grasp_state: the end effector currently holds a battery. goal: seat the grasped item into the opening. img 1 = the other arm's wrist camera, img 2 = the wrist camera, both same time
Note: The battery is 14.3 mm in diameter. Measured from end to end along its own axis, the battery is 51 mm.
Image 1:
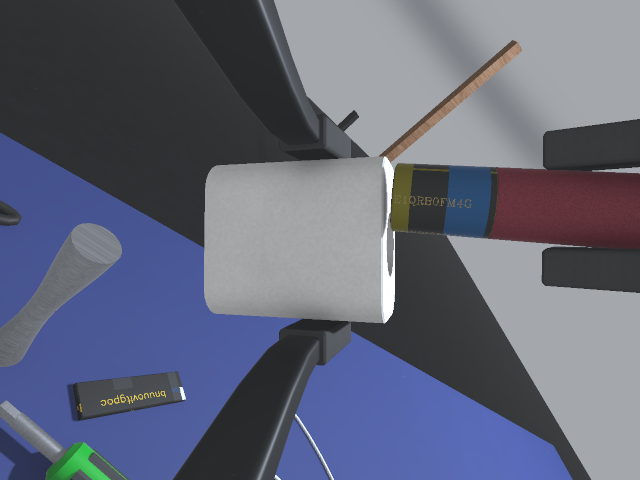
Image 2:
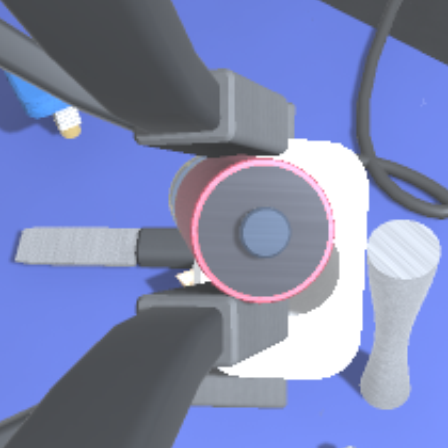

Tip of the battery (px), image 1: [393, 197]
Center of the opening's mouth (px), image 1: [390, 244]
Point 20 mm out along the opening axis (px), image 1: [478, 245]
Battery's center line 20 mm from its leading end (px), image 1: [494, 203]
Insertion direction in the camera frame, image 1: [-0.96, 0.00, 0.28]
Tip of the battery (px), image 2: [215, 199]
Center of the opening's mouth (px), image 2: [292, 266]
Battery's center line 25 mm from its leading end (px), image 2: [234, 211]
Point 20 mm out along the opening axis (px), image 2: [312, 274]
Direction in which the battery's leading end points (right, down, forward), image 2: [-0.12, -0.13, 0.99]
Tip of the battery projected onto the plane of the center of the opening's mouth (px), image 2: [214, 199]
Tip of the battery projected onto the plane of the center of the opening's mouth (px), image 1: [384, 197]
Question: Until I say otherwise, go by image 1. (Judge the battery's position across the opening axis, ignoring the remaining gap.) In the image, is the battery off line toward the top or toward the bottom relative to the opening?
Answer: Toward the top
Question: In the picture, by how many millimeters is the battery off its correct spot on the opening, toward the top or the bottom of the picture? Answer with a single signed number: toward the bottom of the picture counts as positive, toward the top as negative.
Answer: -11 mm
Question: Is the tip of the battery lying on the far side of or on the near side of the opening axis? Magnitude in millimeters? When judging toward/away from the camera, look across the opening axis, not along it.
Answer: 12 mm to the near side
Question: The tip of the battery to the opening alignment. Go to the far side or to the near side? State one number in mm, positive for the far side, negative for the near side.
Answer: 12
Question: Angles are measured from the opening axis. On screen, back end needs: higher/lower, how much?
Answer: Higher, 5°
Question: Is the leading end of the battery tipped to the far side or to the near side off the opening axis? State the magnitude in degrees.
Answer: 2° to the near side
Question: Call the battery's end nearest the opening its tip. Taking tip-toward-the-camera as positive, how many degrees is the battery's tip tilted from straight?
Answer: 2 degrees
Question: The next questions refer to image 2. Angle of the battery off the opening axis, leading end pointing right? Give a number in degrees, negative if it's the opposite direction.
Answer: -2
